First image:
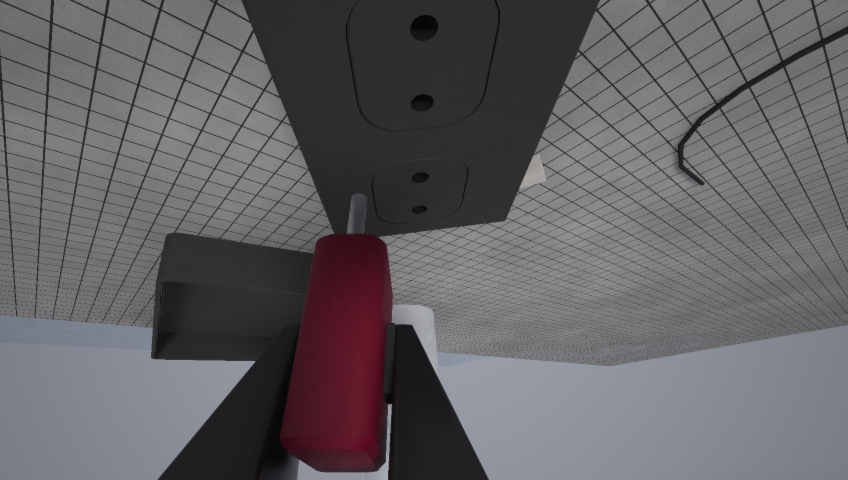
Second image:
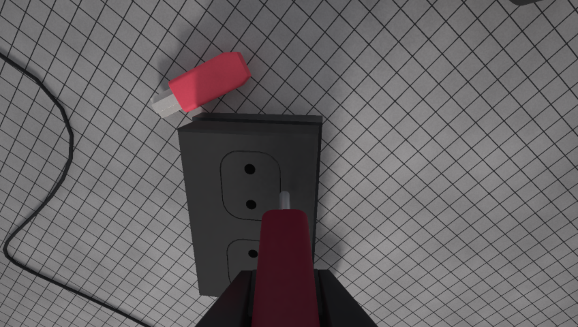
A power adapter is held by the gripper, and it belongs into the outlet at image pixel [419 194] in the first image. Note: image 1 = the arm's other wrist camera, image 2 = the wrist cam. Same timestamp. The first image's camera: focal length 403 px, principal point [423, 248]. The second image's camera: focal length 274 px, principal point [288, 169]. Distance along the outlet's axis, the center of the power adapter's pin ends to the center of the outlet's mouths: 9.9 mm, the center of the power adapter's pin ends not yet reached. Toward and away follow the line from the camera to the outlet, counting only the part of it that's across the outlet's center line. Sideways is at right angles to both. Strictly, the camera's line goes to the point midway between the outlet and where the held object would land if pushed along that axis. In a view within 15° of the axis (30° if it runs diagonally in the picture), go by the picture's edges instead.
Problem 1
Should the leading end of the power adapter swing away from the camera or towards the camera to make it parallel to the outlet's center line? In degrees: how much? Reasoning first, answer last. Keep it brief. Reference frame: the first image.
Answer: If it were straight, the power adapter would be seen about 61° from end-on
It's seen about 51° from end-on
Its rear end leans 61 - 51 = 10° towards the camera, so its leading end points away from the camera
=> 10° towards

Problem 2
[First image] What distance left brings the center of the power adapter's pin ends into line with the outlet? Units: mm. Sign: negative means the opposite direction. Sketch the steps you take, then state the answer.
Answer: Leading end at [363, 219], outlet at [419, 194]
Gap along the axis ≈ 9.9 mm
Pushed straight in, it lands at [360, 191]
Its miss has a component of 58.1 px left
Scale that way ≈ 3.2 px/mm
Offset = 58.1 / 3.2 = 18.2 mm
=> -18.2

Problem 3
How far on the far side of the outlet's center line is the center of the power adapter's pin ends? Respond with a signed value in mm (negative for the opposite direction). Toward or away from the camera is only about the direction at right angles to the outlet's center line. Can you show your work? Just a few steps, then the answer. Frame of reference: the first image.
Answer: The first image: leading end at [363, 219], outlet at [419, 194]
The second image: leading end at [284, 211], outlet at [250, 187]
Let g be the gap along the axis, d the offset away from the first image's camera, and s the offset to the right in the first image
s ≈ -18.1 mm
In the first image it looks 4.3 mm out along the axis: 0.85 g + 0.53 d + 0.04 s = 4.3
In the second image it looks 1.3 mm out along the axis: 0.49 g - 0.75 d + 0.46 s = 1.3
Solving: g = 9.9 mm, d = -6.4 mm
=> -6.4

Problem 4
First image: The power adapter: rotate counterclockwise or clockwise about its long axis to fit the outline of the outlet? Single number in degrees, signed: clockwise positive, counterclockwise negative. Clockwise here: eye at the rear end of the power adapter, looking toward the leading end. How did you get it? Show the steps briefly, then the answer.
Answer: Across its leading end, its midline runs from [356, 219] to [370, 219]
Matched to the outlet, that would run from [356, 219] to [370, 219]
So it's rolled about 0°
=> 0

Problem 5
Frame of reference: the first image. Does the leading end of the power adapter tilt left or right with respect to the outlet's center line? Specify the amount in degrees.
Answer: 8° right

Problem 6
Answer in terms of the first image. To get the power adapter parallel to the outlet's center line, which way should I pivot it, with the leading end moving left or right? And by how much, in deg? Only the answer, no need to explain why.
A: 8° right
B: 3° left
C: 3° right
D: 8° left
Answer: D
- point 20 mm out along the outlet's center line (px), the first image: [429, 250]
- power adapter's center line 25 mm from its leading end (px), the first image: [355, 294]
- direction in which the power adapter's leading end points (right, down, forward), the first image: [-0.01, -0.81, 0.58]
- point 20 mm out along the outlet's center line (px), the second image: [238, 207]
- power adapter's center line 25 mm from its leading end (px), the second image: [285, 254]
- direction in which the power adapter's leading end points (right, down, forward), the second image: [-0.02, -0.53, 0.85]
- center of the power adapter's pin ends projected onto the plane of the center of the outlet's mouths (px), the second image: [287, 200]

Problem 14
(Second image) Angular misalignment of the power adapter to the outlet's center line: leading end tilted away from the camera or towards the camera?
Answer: towards

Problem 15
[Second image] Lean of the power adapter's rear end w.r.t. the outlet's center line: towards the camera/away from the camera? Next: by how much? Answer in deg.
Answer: 7° away
